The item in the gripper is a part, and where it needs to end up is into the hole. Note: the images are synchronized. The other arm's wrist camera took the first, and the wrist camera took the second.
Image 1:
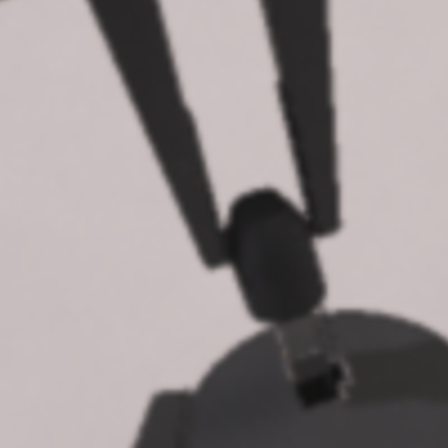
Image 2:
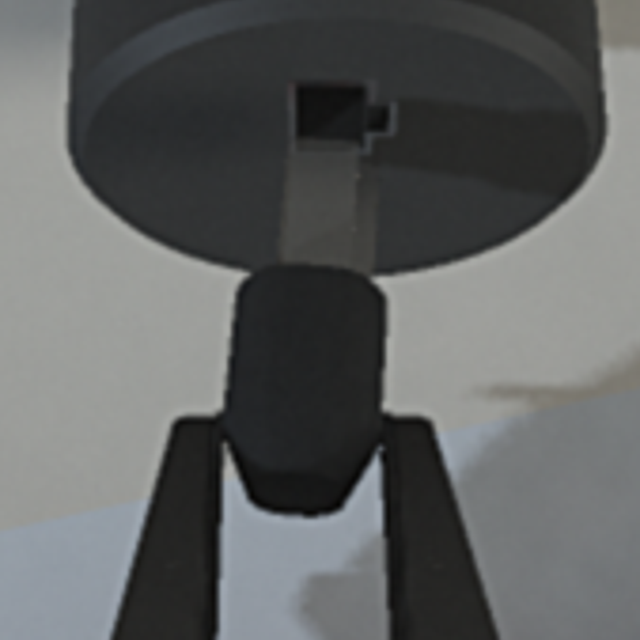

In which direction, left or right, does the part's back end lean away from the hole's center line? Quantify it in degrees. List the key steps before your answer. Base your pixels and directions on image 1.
Tip at (305, 357)
30 mm back along its center line: (263, 226)
If it were straight, that would be at (281, 231)
The difference has a component of 17.0 px left
At about 6.17 px/mm, that's 17.0 / 6.17 = 2.8 mm
Its back end leans asin(2.8 / 30) = 5° that way, so its tip points right
Final answer: Left, 5°
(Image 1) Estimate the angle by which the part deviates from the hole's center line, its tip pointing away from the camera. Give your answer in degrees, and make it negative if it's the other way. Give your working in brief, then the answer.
Tip at (305, 357)
30 mm back along its center line: (263, 226)
If it were straight, that would be at (281, 231)
The difference has a component of 9.1 px farther from the camera
At about 4.01 px/mm, that's 9.1 / 4.01 = 2.3 mm
Its back end leans asin(2.3 / 30) = 4° that way, so its tip points closer to the camera
Final answer: -4
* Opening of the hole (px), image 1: (314, 379)
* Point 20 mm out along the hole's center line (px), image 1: (299, 300)
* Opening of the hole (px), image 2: (331, 118)
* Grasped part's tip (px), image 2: (323, 173)
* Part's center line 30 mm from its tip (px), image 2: (299, 450)
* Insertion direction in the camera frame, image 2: [0.00, -0.91, 0.40]
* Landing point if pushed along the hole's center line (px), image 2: (322, 118)
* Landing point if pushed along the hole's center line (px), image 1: (309, 381)
